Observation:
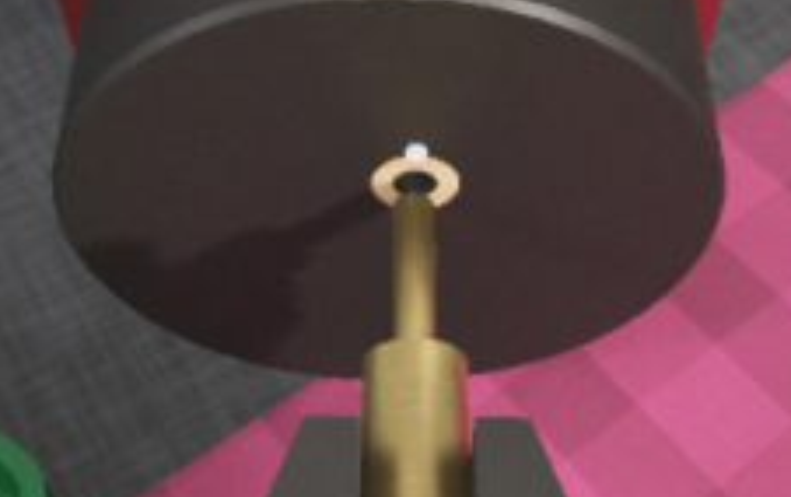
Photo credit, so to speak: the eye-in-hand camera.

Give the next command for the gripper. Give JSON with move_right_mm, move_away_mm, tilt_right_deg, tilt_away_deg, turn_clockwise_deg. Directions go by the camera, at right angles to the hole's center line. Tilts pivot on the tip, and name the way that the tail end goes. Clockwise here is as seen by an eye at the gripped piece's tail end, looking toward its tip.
{"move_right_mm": 0.2, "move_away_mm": 0.2, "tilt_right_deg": 0, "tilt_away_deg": 0, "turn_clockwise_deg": 0}
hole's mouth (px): [415, 183]
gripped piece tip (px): [413, 200]
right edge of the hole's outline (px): [438, 183]
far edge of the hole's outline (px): [415, 197]
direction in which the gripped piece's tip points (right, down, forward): [-0.01, -0.82, 0.57]
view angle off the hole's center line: 53°
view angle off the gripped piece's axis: 54°
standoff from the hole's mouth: 2.2 mm
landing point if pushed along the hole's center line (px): [413, 182]
